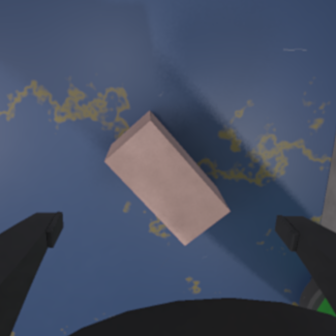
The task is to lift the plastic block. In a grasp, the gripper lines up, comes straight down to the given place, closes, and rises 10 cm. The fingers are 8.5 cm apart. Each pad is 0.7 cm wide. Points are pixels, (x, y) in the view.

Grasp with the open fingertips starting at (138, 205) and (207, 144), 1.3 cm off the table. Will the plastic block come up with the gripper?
Yes
